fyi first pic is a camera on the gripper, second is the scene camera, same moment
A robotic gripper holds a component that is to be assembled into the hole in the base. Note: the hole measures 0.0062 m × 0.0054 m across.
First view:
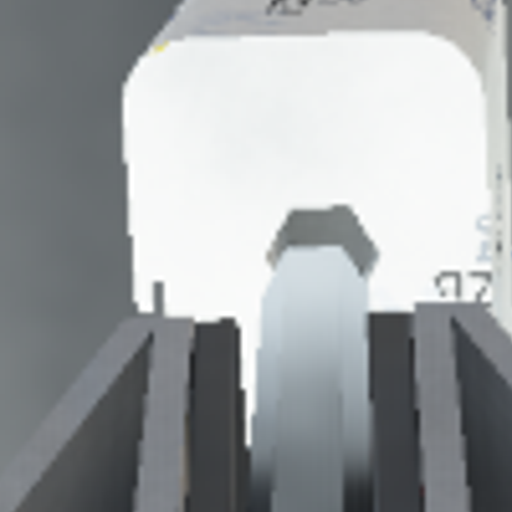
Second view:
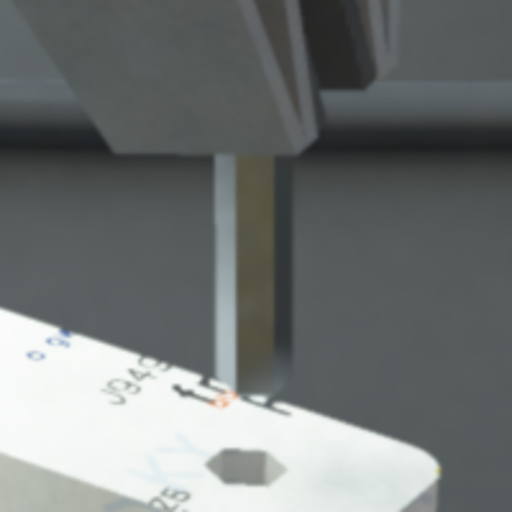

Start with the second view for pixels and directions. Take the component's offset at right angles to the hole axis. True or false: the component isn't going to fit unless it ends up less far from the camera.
False

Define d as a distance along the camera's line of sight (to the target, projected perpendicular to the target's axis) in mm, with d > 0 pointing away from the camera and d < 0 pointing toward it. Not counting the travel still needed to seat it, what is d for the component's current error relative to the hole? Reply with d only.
-0.6

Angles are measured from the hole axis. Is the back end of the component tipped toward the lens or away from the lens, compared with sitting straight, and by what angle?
Toward the lens, 5°

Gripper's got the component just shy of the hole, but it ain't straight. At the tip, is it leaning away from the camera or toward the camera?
Away

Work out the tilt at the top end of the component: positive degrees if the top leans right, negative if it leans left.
-4°

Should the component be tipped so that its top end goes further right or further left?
right
